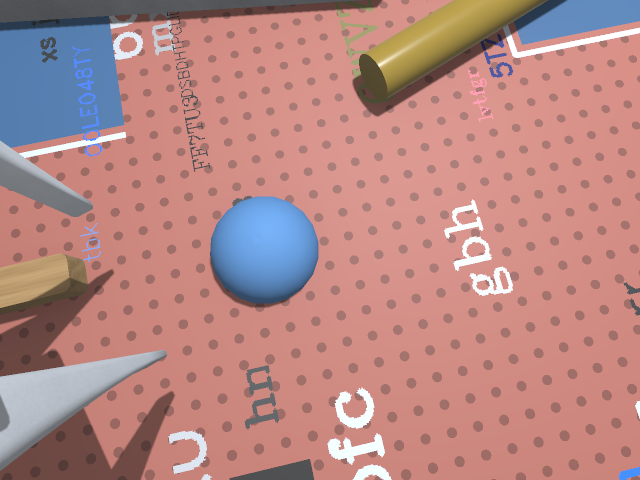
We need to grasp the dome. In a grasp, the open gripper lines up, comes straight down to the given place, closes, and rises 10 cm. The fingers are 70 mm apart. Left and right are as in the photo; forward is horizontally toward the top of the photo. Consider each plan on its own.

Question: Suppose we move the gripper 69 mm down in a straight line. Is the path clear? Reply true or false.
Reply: false

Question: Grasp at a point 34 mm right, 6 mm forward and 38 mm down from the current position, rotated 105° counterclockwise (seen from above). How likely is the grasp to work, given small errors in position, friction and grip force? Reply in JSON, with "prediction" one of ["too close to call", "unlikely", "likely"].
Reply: {"prediction": "unlikely"}

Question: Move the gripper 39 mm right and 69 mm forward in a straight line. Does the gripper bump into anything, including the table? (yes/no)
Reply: no

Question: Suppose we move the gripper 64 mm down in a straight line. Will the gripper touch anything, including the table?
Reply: Yes
